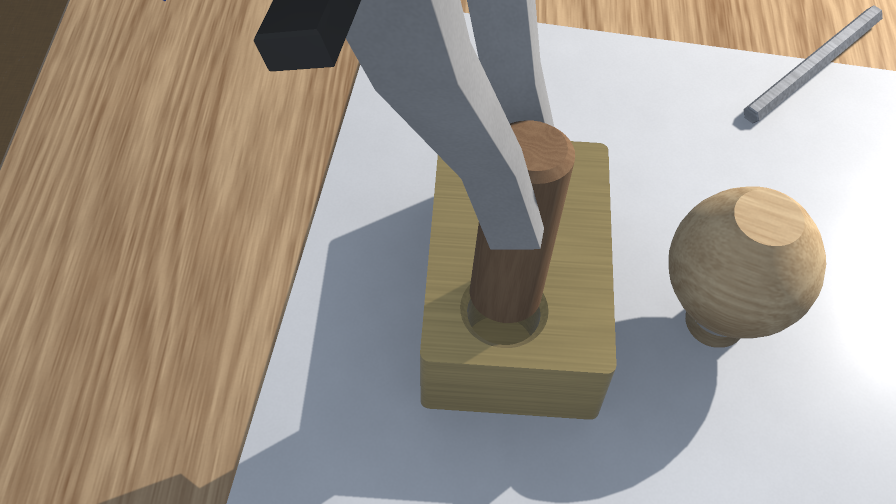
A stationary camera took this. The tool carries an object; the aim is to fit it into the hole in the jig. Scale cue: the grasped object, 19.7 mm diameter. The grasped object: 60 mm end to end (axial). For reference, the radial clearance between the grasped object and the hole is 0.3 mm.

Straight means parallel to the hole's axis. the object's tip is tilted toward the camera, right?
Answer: yes
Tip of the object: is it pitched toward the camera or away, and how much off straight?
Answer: Toward, 4°
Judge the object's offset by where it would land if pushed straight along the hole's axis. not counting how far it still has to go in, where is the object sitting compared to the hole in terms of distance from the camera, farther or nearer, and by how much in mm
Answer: farther, 3 mm
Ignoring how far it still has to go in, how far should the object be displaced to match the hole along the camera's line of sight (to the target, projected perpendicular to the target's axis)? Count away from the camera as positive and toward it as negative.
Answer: -3 mm
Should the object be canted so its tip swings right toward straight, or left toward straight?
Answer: Right
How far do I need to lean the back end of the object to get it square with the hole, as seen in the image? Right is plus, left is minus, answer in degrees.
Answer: -2°
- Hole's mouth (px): (504, 308)
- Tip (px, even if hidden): (504, 297)
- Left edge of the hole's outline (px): (467, 303)
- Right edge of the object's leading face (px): (532, 301)
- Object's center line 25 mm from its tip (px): (515, 241)
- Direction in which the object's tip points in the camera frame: [-0.06, 0.61, 0.79]
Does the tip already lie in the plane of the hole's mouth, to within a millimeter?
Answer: Yes
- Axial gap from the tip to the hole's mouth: 1 mm
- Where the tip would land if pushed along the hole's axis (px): (504, 298)
